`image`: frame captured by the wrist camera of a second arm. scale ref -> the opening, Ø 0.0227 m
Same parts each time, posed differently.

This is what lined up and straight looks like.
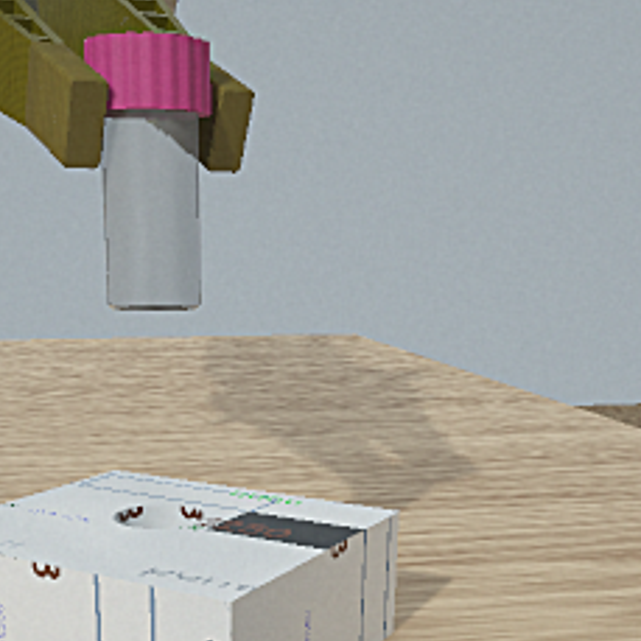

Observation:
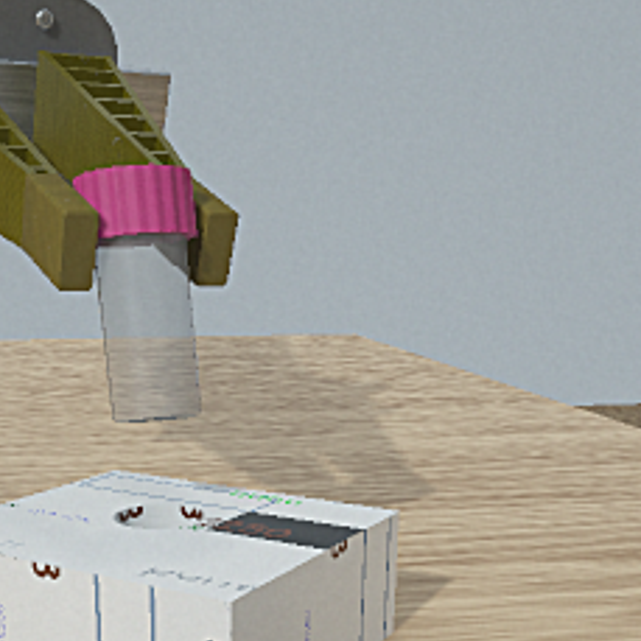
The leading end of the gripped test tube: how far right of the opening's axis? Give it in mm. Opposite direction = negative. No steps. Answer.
0.0
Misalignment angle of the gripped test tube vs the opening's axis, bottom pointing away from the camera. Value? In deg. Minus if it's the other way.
-7
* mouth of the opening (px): (160, 516)

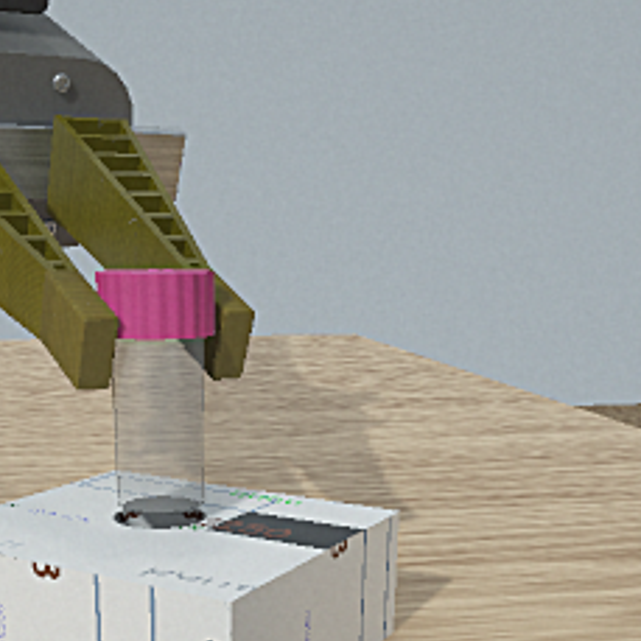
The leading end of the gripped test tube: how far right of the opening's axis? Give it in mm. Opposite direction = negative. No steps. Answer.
0.4
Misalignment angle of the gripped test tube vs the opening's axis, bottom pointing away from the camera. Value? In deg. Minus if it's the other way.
0
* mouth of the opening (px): (160, 516)

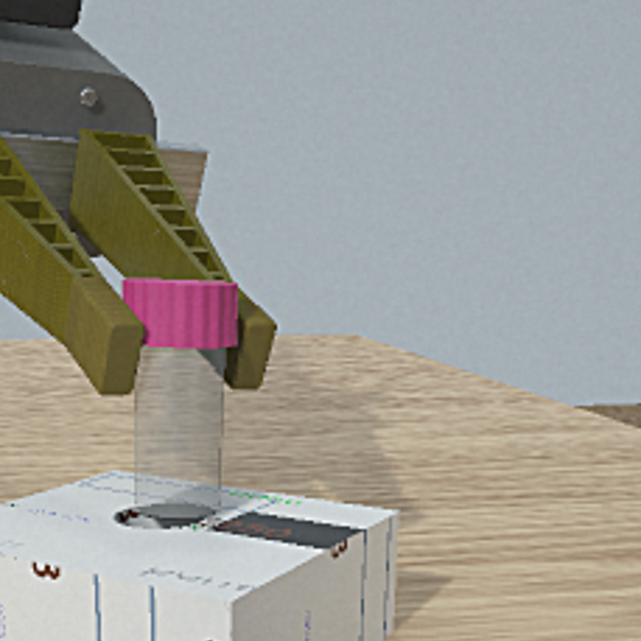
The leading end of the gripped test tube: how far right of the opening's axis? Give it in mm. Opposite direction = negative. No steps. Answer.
4.3
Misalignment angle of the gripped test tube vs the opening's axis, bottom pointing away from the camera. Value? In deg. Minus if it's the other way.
-1
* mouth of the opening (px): (160, 516)

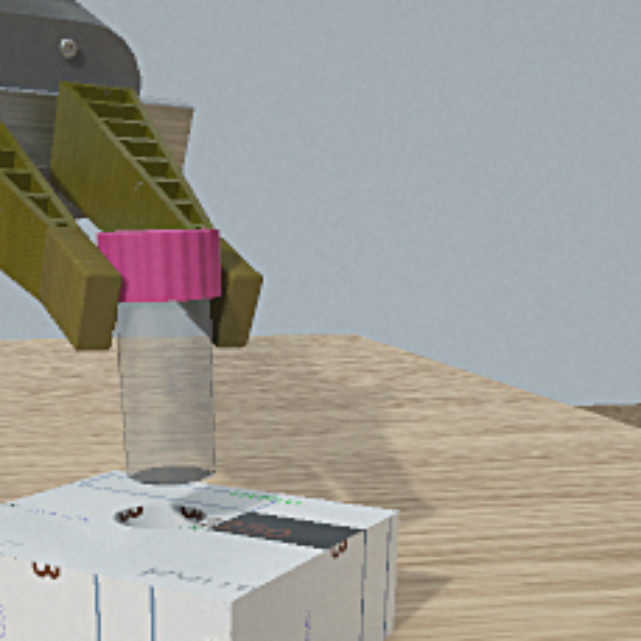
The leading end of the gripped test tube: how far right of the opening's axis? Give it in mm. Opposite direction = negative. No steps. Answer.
3.0
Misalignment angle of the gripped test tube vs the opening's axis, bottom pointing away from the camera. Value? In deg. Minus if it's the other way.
1
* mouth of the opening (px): (160, 516)

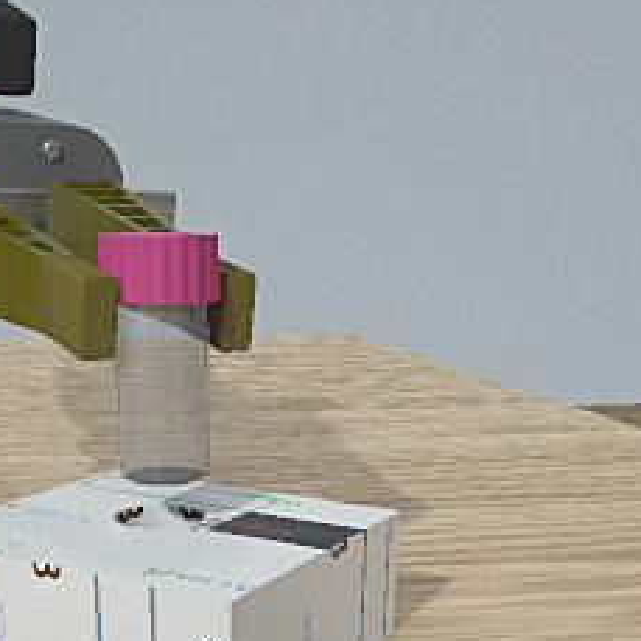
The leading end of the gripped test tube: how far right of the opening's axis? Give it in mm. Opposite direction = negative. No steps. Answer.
1.4
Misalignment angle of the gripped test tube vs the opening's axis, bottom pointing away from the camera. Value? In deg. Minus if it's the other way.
1
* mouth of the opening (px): (160, 516)

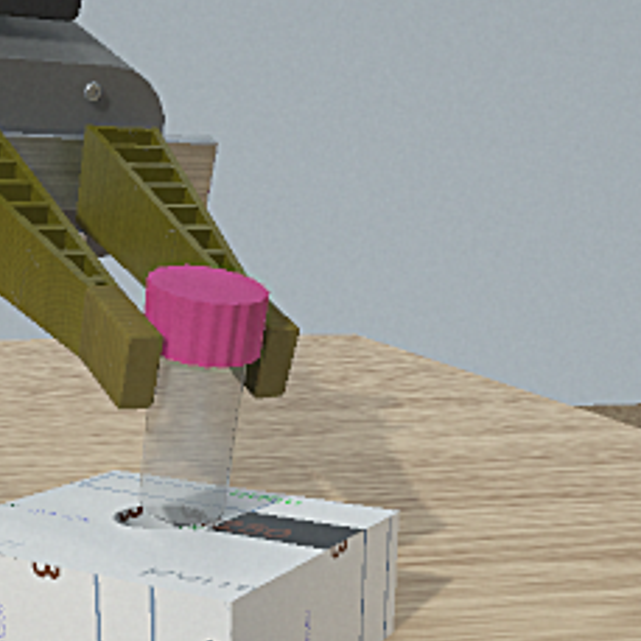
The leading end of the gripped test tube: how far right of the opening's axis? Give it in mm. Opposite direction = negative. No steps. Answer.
5.3
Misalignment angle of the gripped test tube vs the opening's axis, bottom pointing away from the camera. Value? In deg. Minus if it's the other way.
14
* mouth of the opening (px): (160, 516)

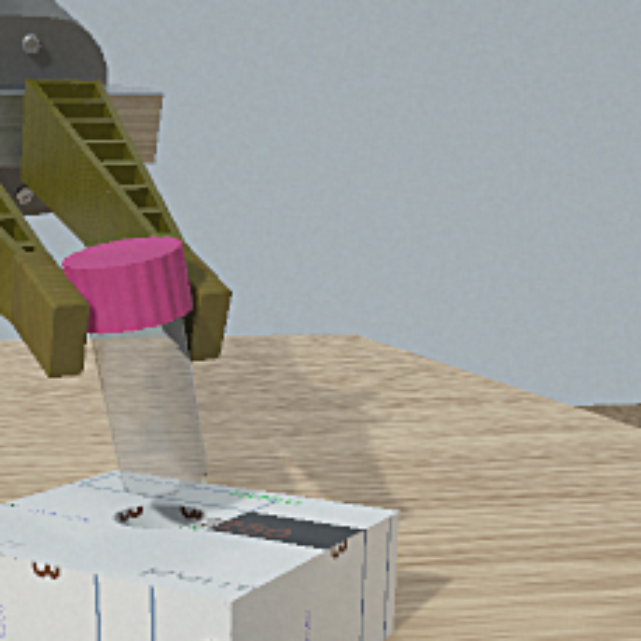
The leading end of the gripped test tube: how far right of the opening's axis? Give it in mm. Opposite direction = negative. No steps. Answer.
1.6
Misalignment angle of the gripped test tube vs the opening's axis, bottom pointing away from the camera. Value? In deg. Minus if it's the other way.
10
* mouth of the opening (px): (160, 516)
